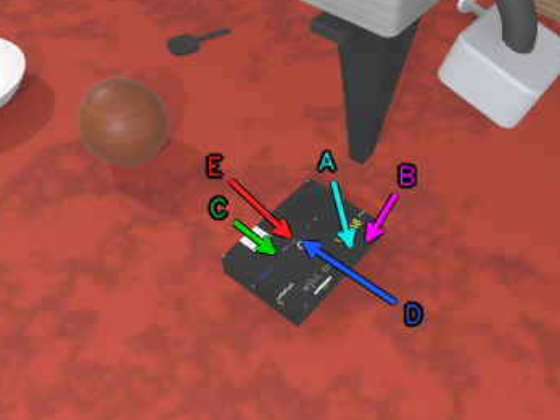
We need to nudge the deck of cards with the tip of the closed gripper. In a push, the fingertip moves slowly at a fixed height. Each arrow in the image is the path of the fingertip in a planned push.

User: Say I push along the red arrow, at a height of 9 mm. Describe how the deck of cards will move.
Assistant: It slides along with almost no turn.
